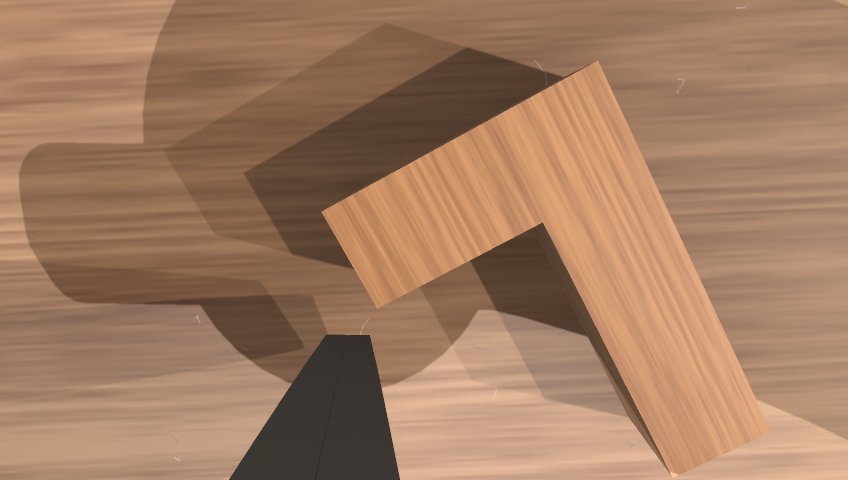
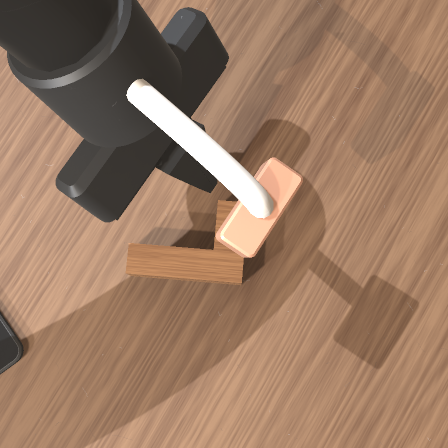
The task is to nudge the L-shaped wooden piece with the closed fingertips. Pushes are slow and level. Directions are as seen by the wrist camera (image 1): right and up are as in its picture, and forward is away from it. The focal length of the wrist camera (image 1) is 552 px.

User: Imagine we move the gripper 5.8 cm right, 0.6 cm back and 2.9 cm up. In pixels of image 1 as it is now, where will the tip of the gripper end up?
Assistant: [613, 228]

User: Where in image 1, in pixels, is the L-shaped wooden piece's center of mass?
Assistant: [560, 250]

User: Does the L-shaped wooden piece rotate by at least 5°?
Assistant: No

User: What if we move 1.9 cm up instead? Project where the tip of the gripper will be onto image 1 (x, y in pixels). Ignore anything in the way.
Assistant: [351, 273]

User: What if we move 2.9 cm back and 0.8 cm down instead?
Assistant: [329, 438]

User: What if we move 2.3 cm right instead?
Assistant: [451, 357]

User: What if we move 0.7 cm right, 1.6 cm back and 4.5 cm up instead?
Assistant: [376, 150]

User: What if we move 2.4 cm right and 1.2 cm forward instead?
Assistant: [452, 346]
